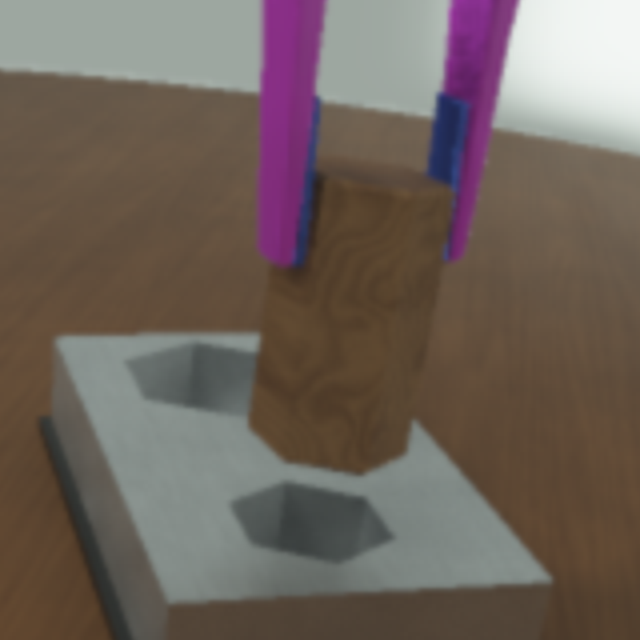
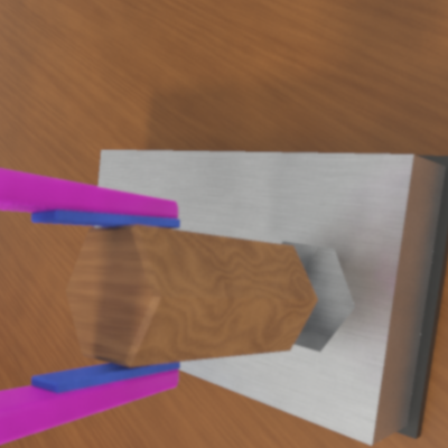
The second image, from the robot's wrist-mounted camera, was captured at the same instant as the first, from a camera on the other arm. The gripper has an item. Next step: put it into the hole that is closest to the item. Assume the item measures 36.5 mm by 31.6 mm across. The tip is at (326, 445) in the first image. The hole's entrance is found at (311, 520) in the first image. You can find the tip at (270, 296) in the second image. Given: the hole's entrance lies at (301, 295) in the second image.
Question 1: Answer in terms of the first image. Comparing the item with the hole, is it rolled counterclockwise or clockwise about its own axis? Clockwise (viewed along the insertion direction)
Counterclockwise
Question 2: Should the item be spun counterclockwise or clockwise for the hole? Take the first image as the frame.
Clockwise
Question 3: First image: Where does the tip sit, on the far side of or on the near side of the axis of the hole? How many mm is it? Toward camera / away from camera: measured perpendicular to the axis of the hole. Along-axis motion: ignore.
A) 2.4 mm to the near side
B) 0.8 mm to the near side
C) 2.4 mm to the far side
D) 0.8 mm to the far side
B
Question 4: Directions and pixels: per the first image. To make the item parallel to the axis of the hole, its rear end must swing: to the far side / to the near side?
Near side
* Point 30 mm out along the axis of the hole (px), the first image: (327, 402)
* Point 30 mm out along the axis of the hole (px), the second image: (247, 299)
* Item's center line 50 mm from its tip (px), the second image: (147, 294)
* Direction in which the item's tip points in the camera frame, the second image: [0.70, 0.06, 0.72]
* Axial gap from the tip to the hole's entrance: 20.0 mm
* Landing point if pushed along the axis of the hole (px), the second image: (304, 293)
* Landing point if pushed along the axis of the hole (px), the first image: (315, 522)
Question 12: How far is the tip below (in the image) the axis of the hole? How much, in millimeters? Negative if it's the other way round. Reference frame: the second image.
-0.3
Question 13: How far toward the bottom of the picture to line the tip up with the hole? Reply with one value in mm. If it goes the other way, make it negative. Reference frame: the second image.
0.3
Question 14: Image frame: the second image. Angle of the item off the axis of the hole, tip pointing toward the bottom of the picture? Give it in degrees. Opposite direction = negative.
4
